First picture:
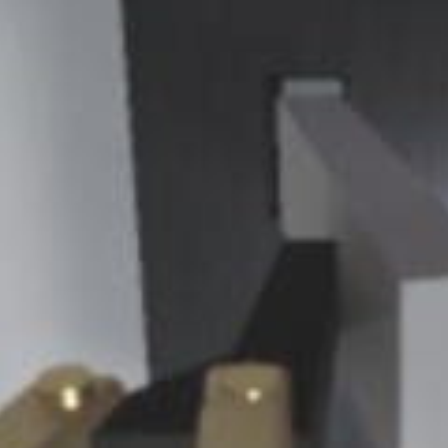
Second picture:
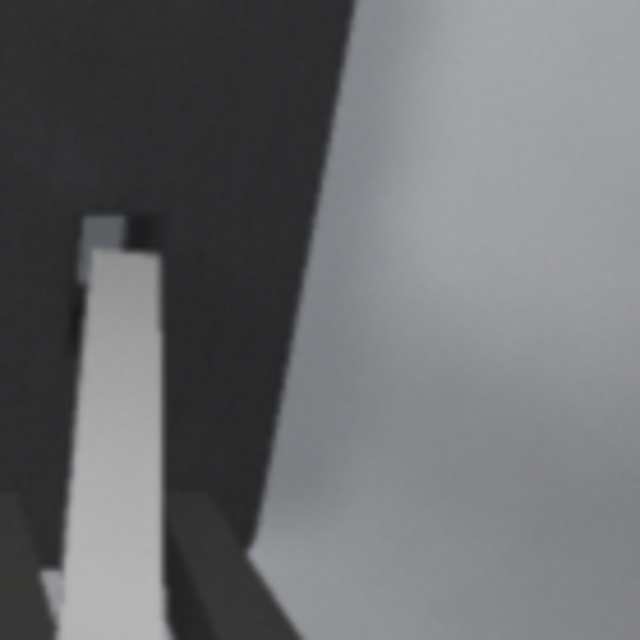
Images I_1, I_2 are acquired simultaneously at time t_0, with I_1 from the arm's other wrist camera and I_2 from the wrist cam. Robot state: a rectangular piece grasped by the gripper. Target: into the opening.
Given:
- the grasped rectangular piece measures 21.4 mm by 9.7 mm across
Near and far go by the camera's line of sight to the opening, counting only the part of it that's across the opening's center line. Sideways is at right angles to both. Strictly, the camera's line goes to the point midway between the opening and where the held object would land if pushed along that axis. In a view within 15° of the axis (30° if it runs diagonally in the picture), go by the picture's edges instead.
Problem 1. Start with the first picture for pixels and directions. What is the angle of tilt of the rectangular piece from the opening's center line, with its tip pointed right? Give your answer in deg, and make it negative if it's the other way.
-13
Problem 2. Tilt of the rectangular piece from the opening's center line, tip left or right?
left
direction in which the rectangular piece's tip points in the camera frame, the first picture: [-0.23, -0.32, 0.92]
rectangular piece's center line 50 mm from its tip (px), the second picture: [109, 515]
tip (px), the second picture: [118, 314]
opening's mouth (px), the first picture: [306, 150]
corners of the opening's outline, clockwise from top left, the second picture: [85, 220], [162, 220], [145, 351], [71, 351]
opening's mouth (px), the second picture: [116, 287]
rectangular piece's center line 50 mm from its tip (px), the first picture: [369, 256]
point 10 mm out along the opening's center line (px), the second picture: [129, 319]
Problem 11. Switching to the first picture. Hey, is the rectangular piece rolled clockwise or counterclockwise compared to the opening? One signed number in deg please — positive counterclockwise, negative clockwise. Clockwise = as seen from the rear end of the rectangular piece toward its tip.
0
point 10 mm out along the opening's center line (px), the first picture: [300, 164]
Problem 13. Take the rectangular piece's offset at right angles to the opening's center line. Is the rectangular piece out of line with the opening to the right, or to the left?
right
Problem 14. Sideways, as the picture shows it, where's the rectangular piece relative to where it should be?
Too far right
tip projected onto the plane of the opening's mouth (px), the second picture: [108, 288]
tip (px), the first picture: [309, 159]
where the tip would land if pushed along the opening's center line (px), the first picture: [313, 148]
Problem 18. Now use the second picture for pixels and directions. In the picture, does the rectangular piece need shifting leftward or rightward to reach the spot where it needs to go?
It needs shifting rightward.
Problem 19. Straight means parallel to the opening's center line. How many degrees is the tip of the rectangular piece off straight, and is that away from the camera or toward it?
6°, away from the camera
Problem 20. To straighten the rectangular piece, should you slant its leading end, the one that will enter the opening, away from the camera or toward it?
toward
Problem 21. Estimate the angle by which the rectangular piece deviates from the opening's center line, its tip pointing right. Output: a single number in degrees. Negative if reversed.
12
